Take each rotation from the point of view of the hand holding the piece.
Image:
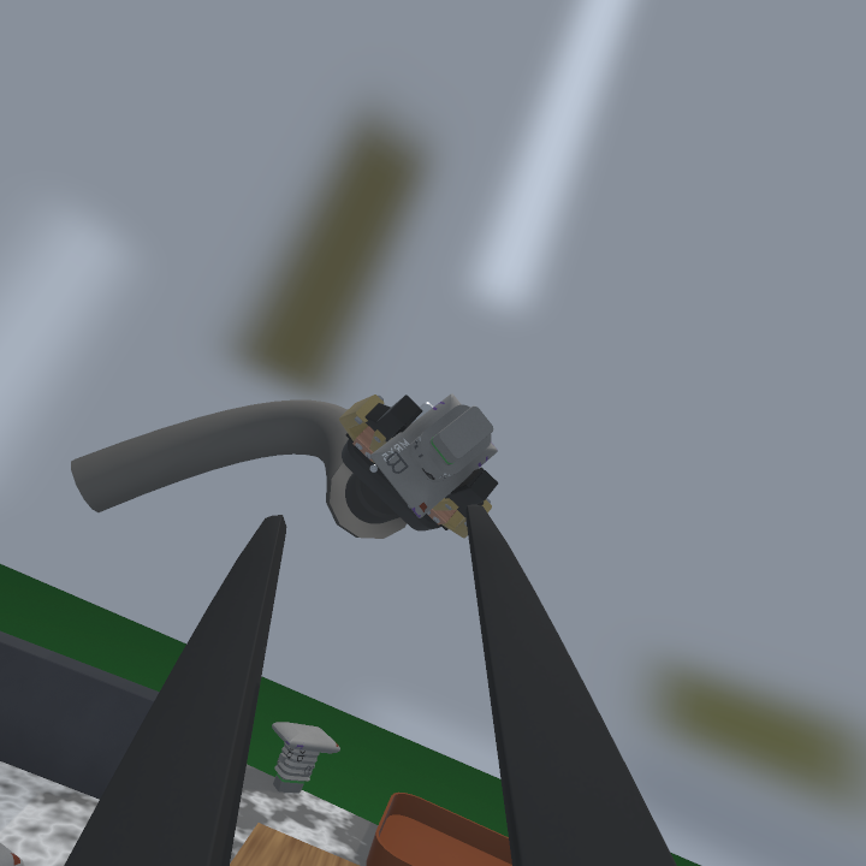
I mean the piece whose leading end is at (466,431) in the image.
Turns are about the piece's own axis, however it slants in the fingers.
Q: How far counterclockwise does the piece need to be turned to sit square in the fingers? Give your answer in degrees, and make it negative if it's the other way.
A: -8.6
